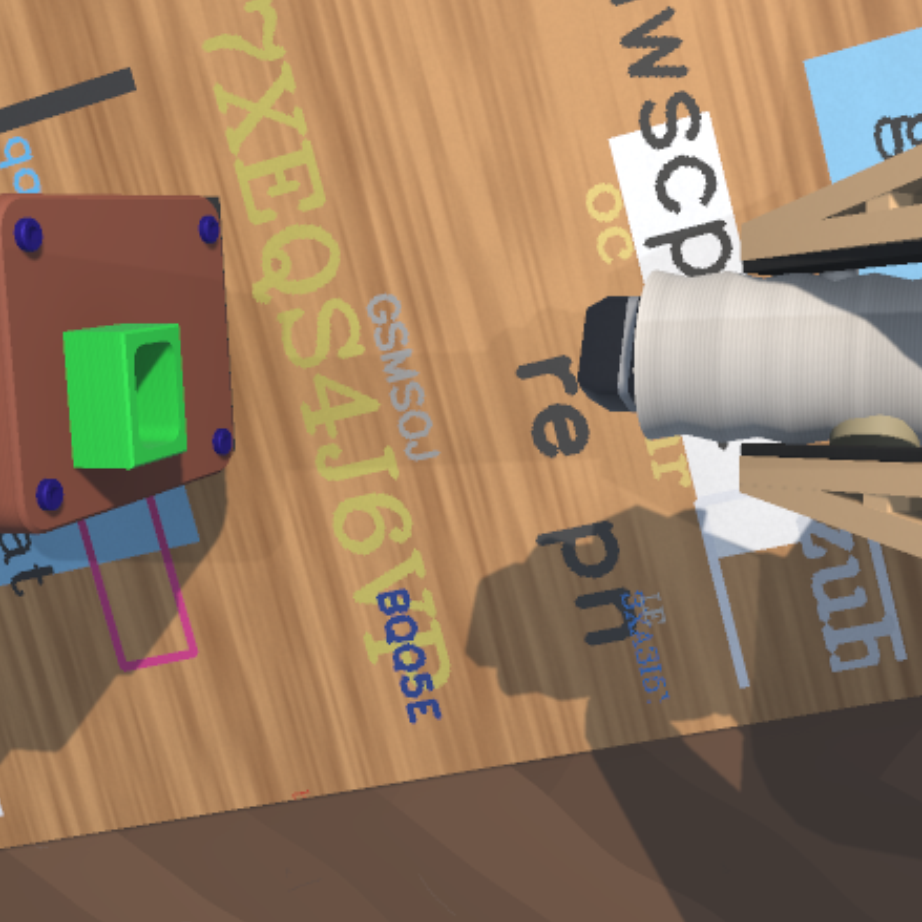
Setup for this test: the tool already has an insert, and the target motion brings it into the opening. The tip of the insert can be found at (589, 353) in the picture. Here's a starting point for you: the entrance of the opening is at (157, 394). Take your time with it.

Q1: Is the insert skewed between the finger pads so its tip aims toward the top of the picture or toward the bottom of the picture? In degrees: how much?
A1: Up, 2 deg
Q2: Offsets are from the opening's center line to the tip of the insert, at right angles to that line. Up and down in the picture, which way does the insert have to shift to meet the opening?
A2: Down
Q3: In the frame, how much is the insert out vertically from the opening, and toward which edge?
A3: 6.0 mm, toward the top edge
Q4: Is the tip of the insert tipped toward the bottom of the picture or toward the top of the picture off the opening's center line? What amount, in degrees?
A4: Up, 1 deg
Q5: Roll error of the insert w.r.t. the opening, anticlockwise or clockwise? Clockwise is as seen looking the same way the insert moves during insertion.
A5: Clockwise
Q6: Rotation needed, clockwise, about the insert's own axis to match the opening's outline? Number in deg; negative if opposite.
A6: -27
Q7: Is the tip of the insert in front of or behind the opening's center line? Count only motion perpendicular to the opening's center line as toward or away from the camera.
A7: In front
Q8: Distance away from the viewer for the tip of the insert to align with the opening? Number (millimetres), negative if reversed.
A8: 11.2
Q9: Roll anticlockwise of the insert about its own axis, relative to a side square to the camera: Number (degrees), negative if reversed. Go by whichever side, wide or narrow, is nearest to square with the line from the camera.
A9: -21
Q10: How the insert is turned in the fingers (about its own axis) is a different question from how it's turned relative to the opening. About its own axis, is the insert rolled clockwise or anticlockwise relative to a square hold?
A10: Clockwise
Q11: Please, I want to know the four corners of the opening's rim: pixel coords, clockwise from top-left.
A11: (132, 345), (173, 339), (180, 439), (140, 451)
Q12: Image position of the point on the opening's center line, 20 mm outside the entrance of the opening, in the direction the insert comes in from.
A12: (284, 395)
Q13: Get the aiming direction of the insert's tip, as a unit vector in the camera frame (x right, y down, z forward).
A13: [-0.97, -0.04, 0.24]
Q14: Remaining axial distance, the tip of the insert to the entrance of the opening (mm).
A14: 67.7 mm
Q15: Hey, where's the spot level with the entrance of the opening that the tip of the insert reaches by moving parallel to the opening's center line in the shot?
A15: (112, 351)
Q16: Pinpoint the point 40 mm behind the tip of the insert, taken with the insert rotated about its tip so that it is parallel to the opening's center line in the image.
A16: (910, 354)
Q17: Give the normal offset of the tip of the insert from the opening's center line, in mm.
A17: 12.7 mm
